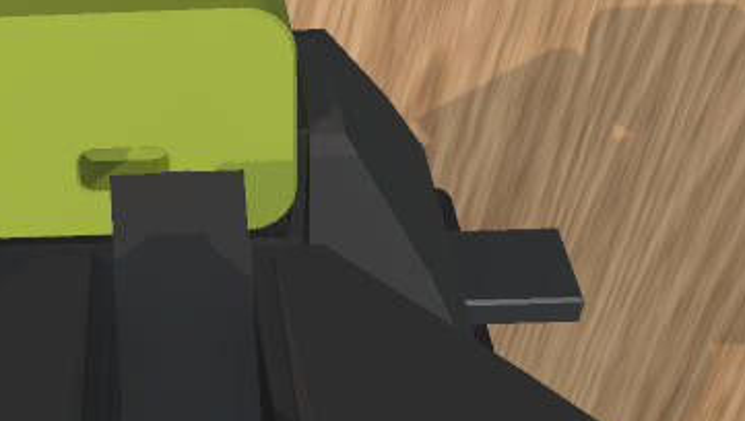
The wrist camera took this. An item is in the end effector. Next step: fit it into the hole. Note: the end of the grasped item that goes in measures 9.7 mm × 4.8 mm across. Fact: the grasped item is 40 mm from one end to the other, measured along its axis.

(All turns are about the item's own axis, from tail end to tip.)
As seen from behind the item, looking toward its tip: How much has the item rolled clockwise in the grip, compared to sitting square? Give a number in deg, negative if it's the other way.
0
